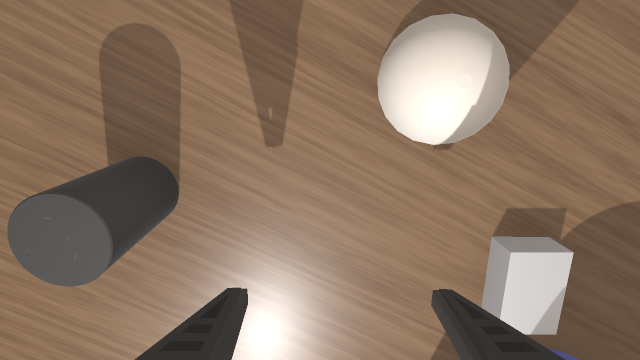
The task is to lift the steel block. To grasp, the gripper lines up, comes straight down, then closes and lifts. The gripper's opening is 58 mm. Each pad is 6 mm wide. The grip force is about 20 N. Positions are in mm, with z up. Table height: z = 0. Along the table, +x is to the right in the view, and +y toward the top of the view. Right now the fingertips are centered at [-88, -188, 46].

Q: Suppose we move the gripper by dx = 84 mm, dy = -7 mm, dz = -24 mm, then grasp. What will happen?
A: The fingers miss it, and close on air.

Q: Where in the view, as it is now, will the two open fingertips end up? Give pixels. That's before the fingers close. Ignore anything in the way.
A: [475, 274] and [620, 275]

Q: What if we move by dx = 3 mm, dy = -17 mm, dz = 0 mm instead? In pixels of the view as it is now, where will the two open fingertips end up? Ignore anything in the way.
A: [260, 339] and [435, 340]

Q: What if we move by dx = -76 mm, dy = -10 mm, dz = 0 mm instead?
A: [9, 327] and [194, 328]
